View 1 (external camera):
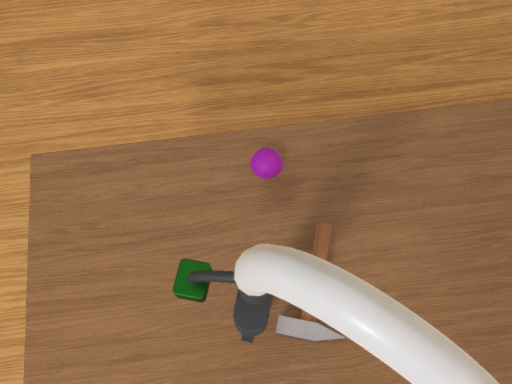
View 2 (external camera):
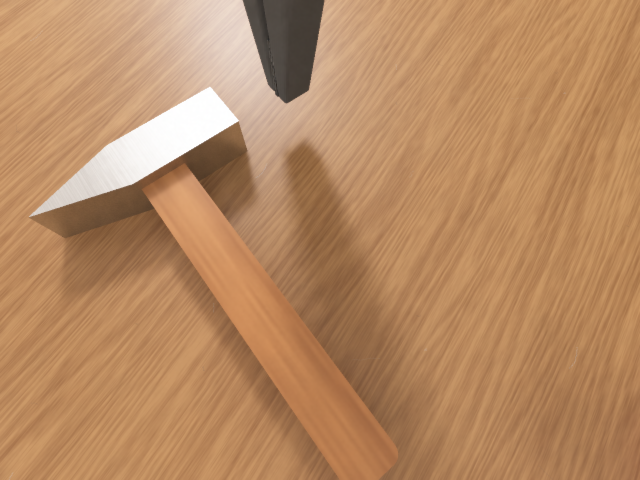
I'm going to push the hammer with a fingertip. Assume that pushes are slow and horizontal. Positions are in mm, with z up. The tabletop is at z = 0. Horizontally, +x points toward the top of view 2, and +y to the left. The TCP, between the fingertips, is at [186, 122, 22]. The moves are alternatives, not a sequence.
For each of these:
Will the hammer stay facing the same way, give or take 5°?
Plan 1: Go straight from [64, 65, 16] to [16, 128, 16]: No.
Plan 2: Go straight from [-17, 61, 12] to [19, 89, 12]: Yes.
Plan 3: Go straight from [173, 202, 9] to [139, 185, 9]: Yes.
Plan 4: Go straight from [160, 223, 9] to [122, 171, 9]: No.
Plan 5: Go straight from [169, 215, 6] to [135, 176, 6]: Yes.
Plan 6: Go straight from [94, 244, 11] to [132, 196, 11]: No.
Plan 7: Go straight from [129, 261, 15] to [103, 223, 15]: No.
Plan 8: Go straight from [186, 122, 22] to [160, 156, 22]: Yes.
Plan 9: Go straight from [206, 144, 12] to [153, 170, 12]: Yes.
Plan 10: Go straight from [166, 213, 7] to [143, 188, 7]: Yes.
